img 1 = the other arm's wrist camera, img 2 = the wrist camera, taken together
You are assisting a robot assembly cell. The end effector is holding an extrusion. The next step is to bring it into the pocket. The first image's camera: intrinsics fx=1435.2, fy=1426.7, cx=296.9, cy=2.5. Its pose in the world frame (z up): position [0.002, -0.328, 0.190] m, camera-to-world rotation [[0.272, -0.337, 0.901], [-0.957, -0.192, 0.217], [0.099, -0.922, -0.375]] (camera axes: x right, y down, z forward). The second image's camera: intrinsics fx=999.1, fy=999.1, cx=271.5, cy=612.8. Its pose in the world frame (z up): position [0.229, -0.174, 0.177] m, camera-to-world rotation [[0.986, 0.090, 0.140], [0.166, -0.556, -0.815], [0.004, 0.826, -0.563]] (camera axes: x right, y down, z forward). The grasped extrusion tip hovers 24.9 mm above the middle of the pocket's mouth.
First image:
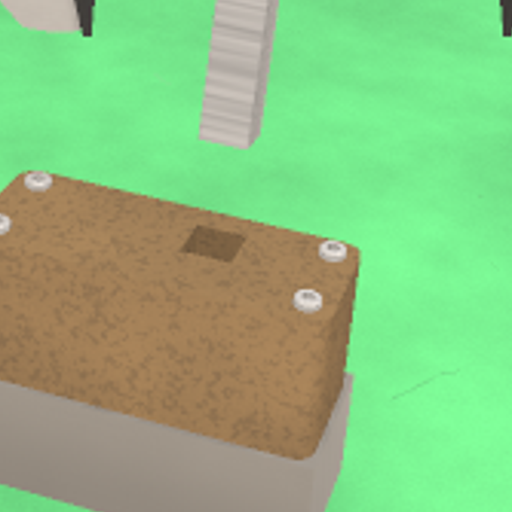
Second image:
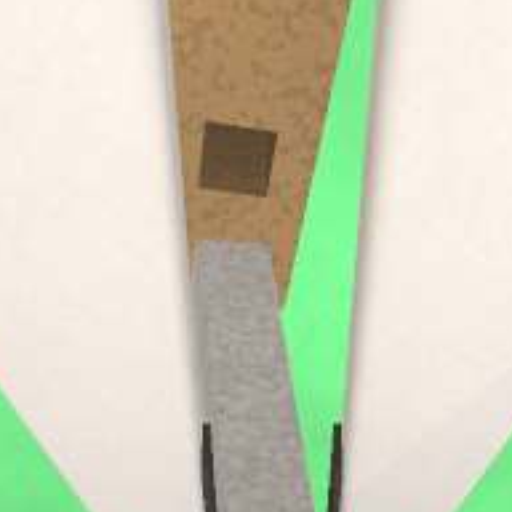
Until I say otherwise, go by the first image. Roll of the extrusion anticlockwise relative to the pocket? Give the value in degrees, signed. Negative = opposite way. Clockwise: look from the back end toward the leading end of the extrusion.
1

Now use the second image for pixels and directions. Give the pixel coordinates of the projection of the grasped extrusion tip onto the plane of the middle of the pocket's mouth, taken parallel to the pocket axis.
(232, 168)

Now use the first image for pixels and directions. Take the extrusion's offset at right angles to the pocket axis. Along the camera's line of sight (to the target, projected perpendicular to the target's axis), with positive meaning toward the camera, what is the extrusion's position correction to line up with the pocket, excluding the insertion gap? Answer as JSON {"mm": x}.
{"mm": -0.9}

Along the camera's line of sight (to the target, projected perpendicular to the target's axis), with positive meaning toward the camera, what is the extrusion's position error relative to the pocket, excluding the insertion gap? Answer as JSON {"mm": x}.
{"mm": 0.9}

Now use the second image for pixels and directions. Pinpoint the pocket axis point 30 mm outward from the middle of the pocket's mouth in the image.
(233, 290)

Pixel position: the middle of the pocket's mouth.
(236, 160)

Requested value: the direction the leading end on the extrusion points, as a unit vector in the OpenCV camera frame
[-0.11, -0.84, 0.54]

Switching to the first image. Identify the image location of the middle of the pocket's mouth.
(214, 243)

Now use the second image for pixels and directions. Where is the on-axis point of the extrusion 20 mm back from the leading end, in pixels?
(242, 377)

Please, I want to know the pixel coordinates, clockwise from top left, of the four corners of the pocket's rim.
(205, 120), (278, 132), (266, 198), (197, 187)

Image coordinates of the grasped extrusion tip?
(228, 273)

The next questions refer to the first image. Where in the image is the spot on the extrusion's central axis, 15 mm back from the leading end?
(239, 63)

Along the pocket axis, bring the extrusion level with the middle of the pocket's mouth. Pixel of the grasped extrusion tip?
(219, 246)

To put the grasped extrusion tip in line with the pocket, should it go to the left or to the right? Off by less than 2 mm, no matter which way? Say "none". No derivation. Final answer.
none

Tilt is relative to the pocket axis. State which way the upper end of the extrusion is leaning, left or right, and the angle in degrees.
Right, 2 degrees

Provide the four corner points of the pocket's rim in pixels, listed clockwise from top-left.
(197, 224), (247, 236), (231, 263), (179, 250)

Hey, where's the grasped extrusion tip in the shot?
(229, 136)

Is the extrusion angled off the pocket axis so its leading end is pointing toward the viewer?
yes

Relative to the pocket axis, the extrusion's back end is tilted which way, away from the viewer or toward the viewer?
away

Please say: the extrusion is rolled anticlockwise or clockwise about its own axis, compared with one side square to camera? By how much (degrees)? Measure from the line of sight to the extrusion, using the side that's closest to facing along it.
clockwise, 14 degrees

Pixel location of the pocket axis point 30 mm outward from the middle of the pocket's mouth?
(226, 109)
